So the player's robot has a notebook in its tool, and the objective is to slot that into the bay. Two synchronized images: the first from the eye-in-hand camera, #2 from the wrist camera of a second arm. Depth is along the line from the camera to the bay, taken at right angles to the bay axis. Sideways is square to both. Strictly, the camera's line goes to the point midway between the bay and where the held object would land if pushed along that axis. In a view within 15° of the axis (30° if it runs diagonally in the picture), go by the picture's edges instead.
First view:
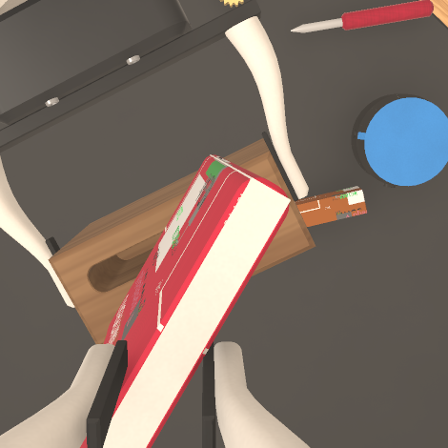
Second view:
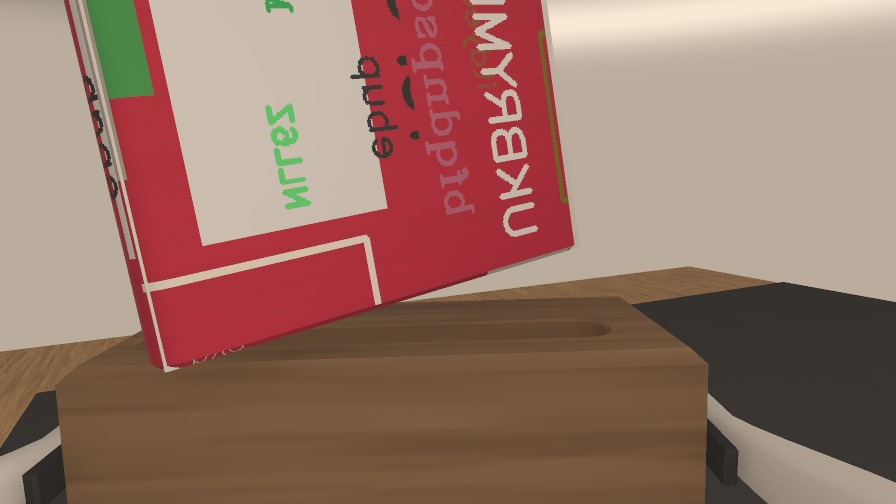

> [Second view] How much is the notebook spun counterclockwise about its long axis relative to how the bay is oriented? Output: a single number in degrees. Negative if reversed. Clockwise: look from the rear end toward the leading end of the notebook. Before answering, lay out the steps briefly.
Across its leading end, its midline runs from (157, 367) to (563, 246)
Matched to the bay, that would run from (176, 332) to (624, 258)
So it's rolled about 33° counterclockwise
So: 33
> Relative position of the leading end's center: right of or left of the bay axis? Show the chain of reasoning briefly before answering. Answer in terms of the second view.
Leading end at (401, 295), bay at (374, 333)
Gap along the axis ≈ 6.5 mm
Pushed straight in, it lands at (402, 332)
Its miss has a component of 27.7 px right
Scale that way ≈ 5.99 px/mm
Offset = 27.7 / 5.99 = 4.6 mm
So: Right
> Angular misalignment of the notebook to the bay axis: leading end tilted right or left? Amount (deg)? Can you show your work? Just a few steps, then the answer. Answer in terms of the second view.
Leading end at (401, 295)
30 mm back along its center line: (368, 114)
If it were straight, that would be at (394, 111)
The difference has a component of 25.8 px left
At about 6.27 px/mm, that's 25.8 / 6.27 = 4.1 mm
Its rear end leans asin(4.1 / 30) = 8° that way, so its leading end points right
So: 8° right
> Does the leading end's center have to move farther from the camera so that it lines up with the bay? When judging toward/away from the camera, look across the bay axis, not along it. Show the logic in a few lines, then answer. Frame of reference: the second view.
The second view: leading end at (401, 295), bay at (374, 333)
The first view: leading end at (168, 248), bay at (181, 239)
Let g be the gap along the axis, d the offset away from the second view's camera, and s the offset to the right in the second view
s ≈ 4.6 mm
In the second view it looks 6.0 mm out along the axis: 0.96 g + 0.26 d - 0.01 s = 6.0
In the first view it looks -3.2 mm across the axis (right is positive): 0.81 d - 0.59 s = -3.2
Solving: g = 6.5 mm, d = -0.6 mm
So: Yes
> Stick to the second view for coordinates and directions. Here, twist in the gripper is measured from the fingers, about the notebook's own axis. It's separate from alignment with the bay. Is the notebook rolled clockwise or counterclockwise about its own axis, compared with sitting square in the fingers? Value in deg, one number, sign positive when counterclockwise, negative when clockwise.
-30
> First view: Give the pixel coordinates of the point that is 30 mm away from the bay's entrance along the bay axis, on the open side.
(172, 262)
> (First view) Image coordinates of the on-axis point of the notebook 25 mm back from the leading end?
(167, 263)
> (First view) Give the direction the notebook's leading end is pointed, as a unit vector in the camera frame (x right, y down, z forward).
[-0.10, -0.11, 0.99]
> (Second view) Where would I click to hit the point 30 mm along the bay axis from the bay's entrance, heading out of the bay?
(367, 153)
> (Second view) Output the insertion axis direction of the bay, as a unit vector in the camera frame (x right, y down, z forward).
[0.02, 0.99, 0.12]
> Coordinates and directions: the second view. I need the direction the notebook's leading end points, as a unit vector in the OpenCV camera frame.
[0.16, 0.98, 0.13]
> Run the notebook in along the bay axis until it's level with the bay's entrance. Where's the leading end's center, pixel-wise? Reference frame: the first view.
(170, 244)
